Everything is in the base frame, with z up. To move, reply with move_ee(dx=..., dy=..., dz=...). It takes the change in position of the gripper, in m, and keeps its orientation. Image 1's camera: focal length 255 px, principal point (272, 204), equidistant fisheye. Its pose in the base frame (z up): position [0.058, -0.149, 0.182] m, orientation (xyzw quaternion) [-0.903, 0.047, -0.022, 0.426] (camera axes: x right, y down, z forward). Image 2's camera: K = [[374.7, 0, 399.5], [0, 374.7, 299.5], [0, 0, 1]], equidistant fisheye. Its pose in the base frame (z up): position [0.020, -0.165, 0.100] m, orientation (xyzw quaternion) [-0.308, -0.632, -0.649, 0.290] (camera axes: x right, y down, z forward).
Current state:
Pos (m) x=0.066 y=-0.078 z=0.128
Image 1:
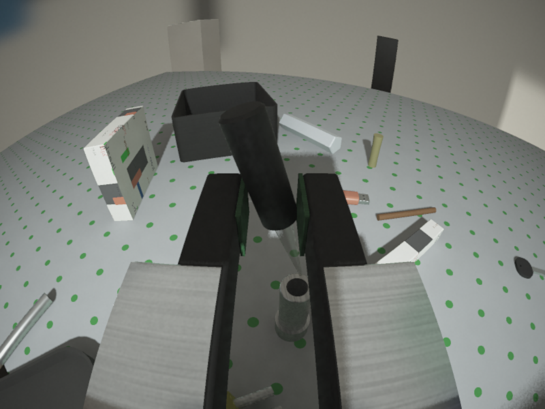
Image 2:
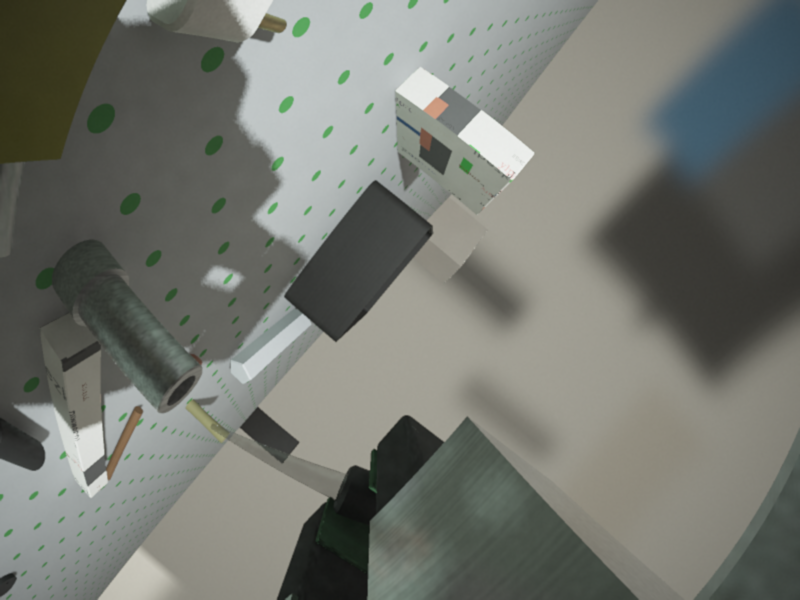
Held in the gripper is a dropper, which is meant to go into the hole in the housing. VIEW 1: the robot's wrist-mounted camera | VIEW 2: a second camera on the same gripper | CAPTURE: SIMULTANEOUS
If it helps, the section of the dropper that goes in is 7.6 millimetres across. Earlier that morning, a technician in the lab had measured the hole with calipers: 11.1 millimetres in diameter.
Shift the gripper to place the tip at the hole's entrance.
move_ee(dx=-0.001, dy=0.001, dz=-0.012)
